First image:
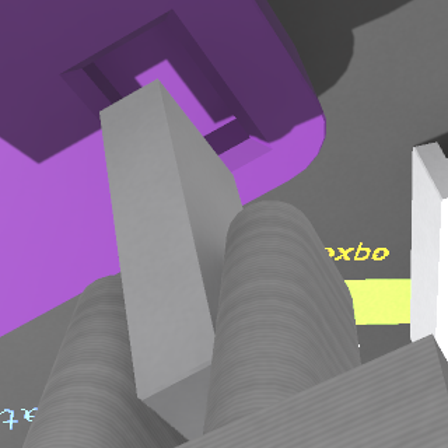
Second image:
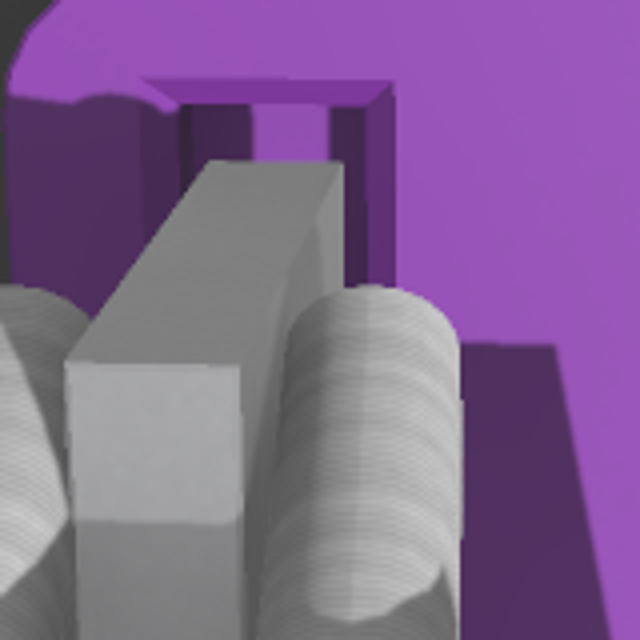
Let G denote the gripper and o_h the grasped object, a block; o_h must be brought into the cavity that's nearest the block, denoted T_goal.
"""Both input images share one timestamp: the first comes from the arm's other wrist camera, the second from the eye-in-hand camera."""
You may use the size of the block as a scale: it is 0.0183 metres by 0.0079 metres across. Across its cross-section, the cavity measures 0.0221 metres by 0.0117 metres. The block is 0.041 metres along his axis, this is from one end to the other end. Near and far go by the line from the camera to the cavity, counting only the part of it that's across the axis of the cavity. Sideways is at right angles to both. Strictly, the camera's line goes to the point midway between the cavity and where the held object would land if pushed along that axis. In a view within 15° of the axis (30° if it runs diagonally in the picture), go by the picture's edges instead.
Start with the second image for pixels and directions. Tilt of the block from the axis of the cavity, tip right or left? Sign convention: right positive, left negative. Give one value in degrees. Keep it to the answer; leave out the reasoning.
-0.1
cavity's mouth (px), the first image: [172, 114]
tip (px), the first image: [169, 143]
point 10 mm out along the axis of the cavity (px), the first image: [184, 164]
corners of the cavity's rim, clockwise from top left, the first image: [82, 77], [166, 29], [253, 147], [177, 188]
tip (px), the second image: [279, 309]
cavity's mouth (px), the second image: [270, 286]
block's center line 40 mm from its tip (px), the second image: [161, 550]
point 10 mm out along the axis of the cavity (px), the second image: [246, 331]
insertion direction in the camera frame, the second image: [0.06, -0.26, 0.96]
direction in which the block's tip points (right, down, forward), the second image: [0.06, -0.26, 0.96]
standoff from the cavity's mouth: 5 mm
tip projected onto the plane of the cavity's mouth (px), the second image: [291, 287]
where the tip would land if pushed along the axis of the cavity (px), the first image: [163, 118]
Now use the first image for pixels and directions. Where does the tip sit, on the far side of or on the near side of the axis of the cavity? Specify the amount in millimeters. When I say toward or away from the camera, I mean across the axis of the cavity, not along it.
0 mm
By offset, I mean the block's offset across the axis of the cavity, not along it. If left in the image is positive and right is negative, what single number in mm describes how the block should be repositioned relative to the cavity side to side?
-1 mm
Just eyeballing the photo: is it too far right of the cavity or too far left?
It's too far left.
